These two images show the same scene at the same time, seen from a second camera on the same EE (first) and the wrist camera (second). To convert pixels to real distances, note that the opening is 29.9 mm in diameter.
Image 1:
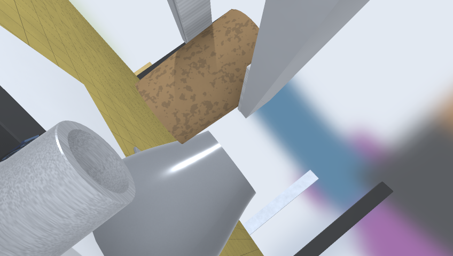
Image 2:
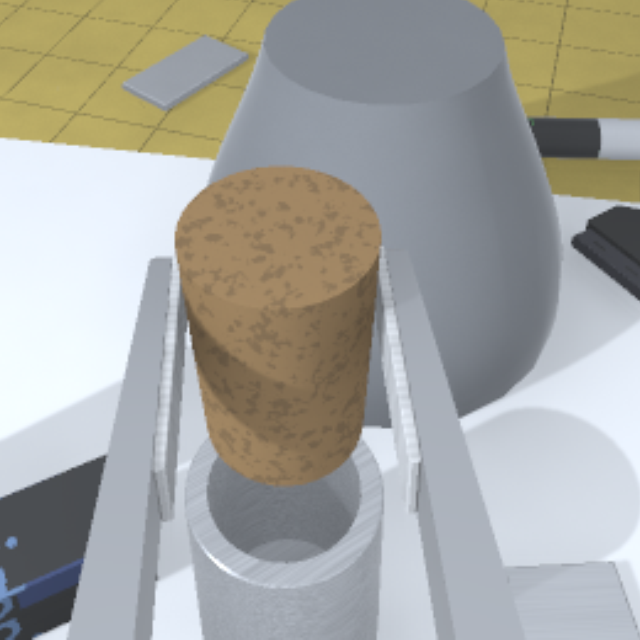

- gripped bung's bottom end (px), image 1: (160, 114)
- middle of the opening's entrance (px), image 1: (101, 160)
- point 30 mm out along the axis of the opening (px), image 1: (166, 113)
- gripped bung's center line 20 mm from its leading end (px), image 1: (203, 82)
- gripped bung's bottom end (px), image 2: (284, 414)
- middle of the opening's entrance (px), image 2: (283, 487)
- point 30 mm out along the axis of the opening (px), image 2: (279, 383)
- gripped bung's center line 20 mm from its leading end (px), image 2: (281, 334)
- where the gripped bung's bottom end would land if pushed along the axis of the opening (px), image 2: (288, 511)
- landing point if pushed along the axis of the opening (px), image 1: (94, 162)
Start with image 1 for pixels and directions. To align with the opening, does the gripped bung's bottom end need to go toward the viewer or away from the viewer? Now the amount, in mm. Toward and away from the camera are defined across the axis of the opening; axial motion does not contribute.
5 mm away
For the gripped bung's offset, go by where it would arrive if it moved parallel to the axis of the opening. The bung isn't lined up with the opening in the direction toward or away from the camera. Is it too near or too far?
Too near
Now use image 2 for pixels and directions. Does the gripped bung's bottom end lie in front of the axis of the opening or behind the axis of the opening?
in front
